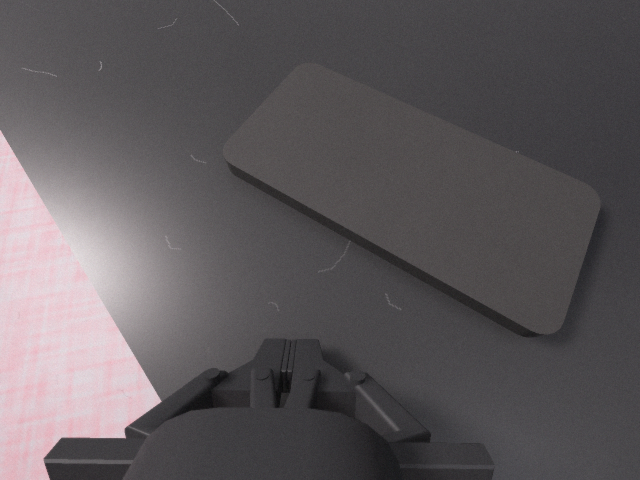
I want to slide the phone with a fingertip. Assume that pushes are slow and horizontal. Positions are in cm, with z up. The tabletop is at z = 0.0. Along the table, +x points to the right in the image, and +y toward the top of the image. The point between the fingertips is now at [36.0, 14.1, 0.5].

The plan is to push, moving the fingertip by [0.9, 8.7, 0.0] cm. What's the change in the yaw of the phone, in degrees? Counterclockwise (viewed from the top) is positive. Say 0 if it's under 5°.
-22

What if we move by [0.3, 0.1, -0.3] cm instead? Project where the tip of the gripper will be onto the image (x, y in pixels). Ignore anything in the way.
[301, 347]

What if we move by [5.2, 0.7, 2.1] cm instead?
[448, 319]

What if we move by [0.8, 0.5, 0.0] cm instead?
[314, 335]
